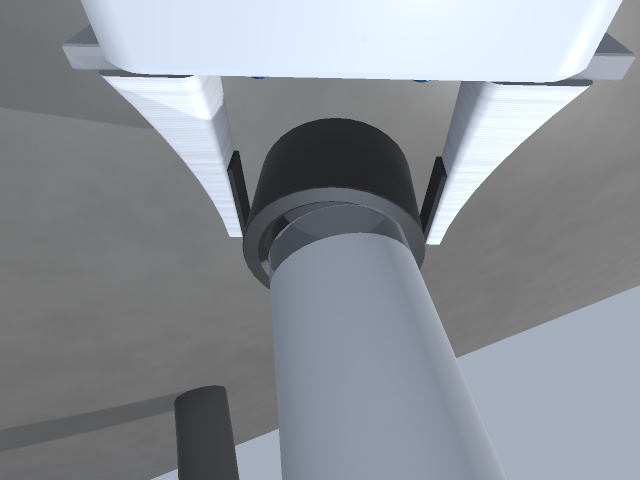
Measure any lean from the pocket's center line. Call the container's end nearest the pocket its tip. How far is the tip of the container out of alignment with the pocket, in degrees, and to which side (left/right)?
11 degrees, left

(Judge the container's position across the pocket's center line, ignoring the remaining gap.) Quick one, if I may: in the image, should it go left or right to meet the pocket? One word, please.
left

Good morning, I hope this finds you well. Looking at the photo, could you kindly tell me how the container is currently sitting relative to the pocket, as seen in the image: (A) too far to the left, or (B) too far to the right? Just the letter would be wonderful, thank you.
B

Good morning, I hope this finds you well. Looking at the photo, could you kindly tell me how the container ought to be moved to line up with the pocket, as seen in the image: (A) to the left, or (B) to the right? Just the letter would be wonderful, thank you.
A

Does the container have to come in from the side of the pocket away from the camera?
No
